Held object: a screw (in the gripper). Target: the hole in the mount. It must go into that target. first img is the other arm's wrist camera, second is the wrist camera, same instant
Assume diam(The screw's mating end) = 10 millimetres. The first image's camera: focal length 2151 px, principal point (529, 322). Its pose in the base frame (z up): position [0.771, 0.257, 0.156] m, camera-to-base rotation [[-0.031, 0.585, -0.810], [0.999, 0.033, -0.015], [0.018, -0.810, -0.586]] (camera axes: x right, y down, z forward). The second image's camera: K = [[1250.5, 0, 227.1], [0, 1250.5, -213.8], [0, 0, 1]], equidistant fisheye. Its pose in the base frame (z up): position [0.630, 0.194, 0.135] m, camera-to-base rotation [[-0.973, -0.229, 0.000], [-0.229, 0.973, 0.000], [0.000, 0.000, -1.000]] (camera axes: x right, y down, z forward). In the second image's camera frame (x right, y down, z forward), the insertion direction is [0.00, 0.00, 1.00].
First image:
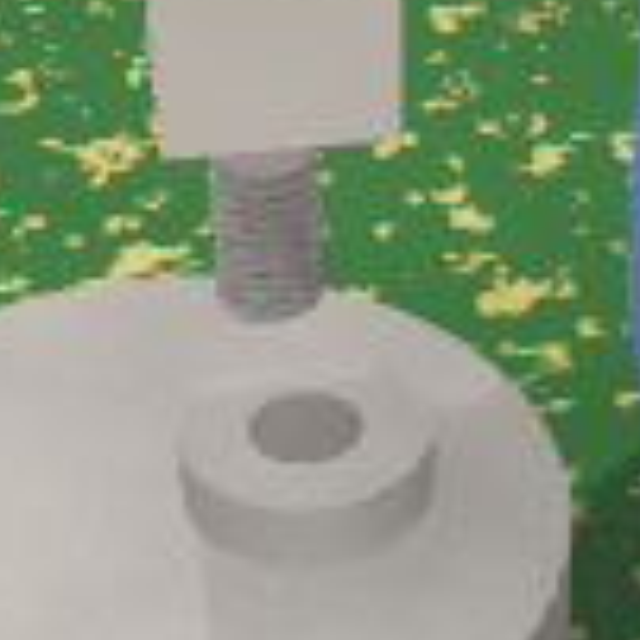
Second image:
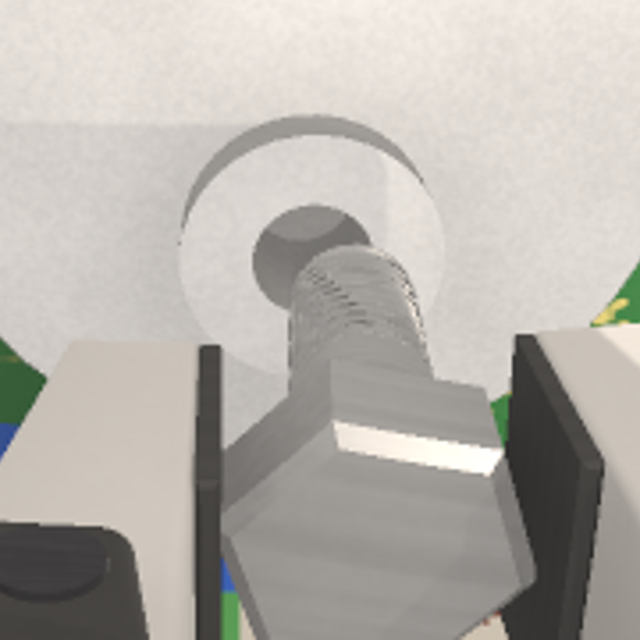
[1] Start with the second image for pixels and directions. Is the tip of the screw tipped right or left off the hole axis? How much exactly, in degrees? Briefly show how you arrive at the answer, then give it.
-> Tip at (352, 299)
30 mm back along its center line: (372, 503)
If it were straight, that would be at (401, 501)
The difference has a component of 28.9 px left
At about 17.85 px/mm, that's 28.9 / 17.85 = 1.6 mm
Its tail end leans asin(1.6 / 30) = 3° that way, so its tip points right
Answer: 3 degrees right
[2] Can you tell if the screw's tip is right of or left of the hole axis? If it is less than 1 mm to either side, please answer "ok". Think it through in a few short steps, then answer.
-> Tip at (352, 299), hole at (313, 261)
Gap along the axis ≈ 14.4 mm
Pushed straight in, it lands at (337, 236)
Its miss has a component of 28.4 px right
Scale that way ≈ 11.21 px/mm
Offset = 28.4 / 11.21 = 2.5 mm
Answer: Right
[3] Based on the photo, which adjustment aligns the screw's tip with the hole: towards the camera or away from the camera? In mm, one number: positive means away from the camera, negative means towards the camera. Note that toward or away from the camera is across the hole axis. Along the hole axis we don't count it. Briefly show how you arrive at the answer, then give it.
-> The second image: tip at (352, 299), hole at (313, 261)
The first image: tip at (270, 292), hole at (305, 427)
Let g be the gap along the axis, d the offset away from the second image's camera, and s the offset to the right in the second image
s ≈ 2.5 mm
In the second image it looks 3.6 mm out along the axis: 0.38 g + 0.93 d - 0.03 s = 3.6
In the first image it looks 12.4 mm out along the axis: 0.78 g + 0.18 d + 0.6 s = 12.4
Solving: g = 14.4 mm, d = -1.9 mm
Answer: +1.9
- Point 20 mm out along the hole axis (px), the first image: (295, 251)
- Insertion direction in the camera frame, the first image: [-0.02, 0.81, 0.59]
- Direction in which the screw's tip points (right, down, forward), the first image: [-0.03, 0.78, 0.63]
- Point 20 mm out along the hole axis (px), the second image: (330, 357)
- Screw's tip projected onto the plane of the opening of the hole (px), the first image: (278, 416)
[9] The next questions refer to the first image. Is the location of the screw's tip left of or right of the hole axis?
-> Left
